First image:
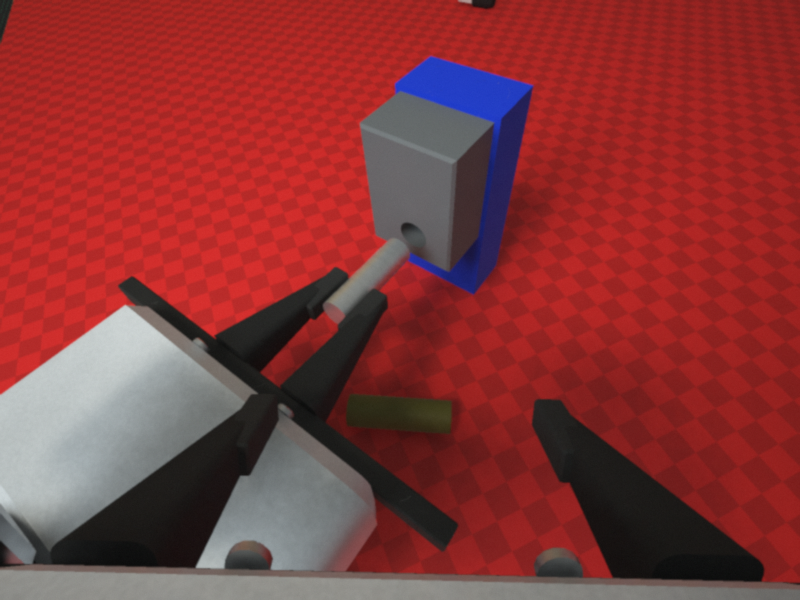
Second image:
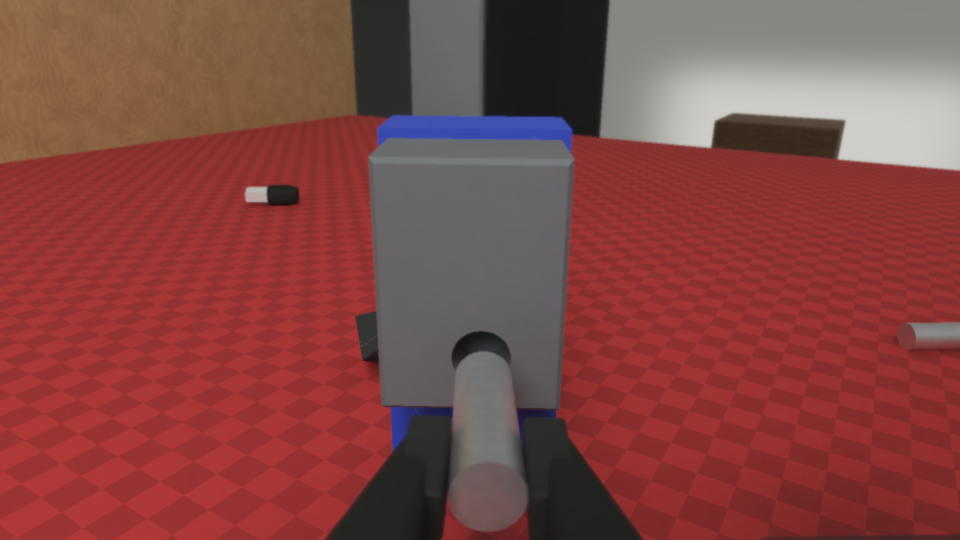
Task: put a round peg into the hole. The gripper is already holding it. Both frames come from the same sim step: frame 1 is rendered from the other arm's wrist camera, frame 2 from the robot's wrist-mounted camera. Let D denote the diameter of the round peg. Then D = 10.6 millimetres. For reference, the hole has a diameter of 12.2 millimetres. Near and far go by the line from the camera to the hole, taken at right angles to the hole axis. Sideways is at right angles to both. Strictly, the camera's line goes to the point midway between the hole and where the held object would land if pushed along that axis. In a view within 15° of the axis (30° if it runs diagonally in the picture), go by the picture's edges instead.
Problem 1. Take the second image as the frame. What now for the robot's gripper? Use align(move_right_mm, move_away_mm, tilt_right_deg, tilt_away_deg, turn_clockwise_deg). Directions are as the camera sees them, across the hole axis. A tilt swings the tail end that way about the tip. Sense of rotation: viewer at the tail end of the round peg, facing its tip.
align(-0.5, 1.5, -2, 5, 0)
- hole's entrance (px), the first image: [413, 235]
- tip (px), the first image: [398, 249]
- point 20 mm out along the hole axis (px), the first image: [382, 267]
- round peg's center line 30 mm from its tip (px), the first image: [349, 300]
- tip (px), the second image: [483, 377]
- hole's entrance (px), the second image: [481, 358]
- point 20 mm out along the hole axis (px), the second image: [479, 412]
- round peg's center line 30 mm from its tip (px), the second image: [486, 466]
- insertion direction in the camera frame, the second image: [0.02, -0.35, 0.94]
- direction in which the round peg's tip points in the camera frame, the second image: [-0.01, -0.26, 0.97]
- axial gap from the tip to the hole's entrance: 10 mm
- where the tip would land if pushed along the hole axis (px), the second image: [484, 351]
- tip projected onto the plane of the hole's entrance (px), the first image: [414, 233]
